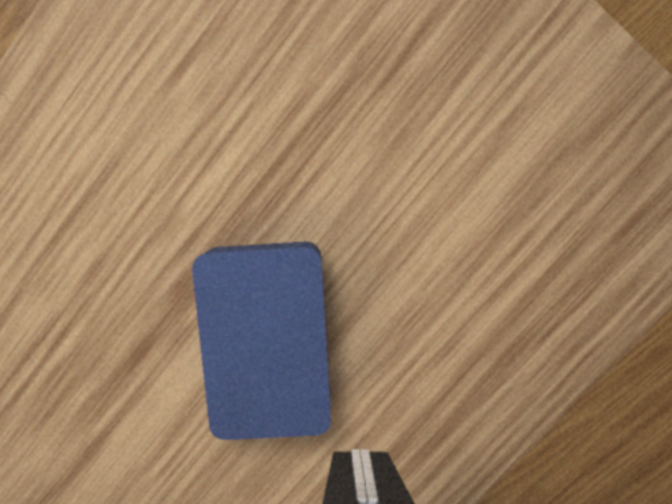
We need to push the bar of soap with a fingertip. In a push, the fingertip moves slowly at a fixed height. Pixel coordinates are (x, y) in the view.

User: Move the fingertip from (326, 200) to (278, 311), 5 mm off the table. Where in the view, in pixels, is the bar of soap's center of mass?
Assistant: (265, 339)

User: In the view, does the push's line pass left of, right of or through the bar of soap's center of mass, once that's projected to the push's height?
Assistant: Through it

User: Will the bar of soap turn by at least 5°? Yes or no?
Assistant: No
